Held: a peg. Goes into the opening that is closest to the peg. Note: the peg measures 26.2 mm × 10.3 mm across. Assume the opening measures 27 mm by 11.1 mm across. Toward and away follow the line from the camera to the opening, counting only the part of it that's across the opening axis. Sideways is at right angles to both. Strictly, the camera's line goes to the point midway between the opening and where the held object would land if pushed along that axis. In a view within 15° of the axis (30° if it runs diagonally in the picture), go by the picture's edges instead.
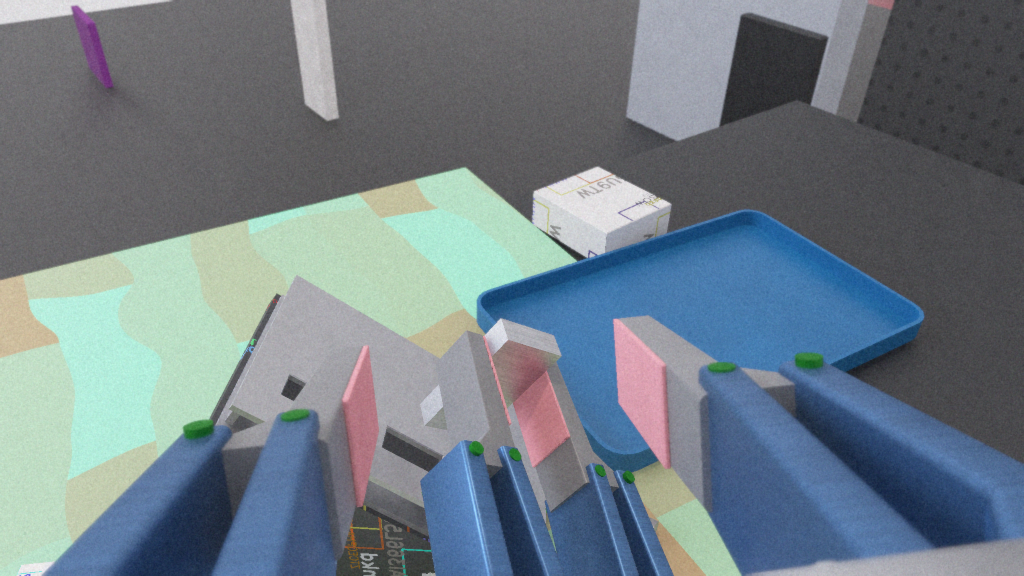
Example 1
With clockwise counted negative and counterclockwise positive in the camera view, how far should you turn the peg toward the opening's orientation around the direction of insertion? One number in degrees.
-21°

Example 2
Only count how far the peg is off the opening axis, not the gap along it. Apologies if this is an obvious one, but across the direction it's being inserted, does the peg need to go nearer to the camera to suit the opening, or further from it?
nearer

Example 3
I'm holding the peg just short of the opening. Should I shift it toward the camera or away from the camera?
I should shift it toward the camera.

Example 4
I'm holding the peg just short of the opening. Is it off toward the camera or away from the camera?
It's off away from the camera.
